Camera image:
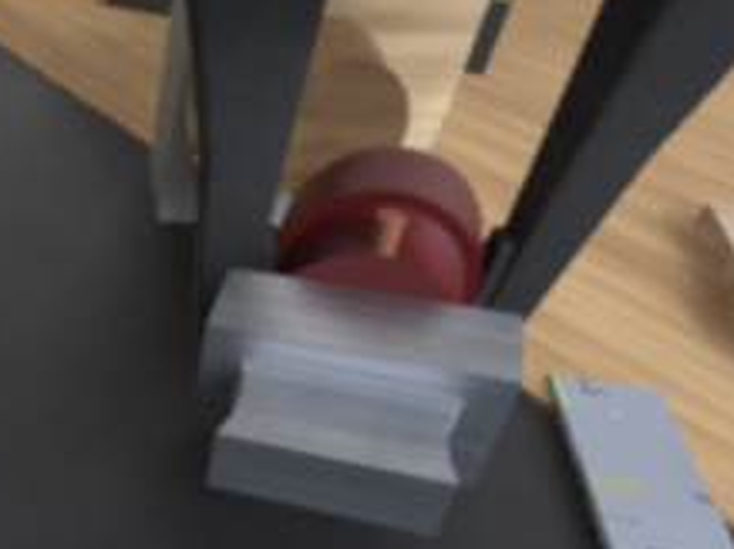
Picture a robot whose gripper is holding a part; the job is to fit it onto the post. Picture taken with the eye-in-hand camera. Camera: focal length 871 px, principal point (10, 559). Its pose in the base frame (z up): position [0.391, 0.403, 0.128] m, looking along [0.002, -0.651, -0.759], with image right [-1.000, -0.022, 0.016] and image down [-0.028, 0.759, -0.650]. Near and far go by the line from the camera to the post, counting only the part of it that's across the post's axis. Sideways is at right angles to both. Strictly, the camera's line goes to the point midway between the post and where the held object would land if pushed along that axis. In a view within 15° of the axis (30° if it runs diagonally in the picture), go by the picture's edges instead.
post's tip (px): (336, 134)
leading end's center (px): (375, 243)
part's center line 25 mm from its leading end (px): (356, 332)
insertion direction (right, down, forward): [0.03, -0.76, 0.65]
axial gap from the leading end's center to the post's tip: 23.5 mm
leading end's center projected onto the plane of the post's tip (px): (341, 169)
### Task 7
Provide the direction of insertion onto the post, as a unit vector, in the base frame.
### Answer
[-0.01, -1.00, 0.00]
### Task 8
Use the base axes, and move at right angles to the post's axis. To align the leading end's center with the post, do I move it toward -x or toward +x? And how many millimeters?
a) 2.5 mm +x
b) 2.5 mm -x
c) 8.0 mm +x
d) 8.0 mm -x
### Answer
a
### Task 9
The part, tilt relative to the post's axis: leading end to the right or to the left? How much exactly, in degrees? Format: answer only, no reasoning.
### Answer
14 deg right
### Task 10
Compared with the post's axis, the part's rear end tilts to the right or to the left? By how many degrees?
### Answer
14 deg left
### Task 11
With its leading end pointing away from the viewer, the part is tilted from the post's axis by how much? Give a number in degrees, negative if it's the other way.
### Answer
+13
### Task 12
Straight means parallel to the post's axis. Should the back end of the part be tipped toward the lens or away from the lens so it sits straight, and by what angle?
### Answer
Away from the lens, 13°
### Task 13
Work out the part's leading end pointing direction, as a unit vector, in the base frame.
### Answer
[-0.34, -0.94, -0.02]
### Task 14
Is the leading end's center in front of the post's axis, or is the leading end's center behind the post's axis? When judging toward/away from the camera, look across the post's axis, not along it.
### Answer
behind
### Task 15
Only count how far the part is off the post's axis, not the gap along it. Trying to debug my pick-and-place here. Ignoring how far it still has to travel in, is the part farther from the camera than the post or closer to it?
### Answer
Farther
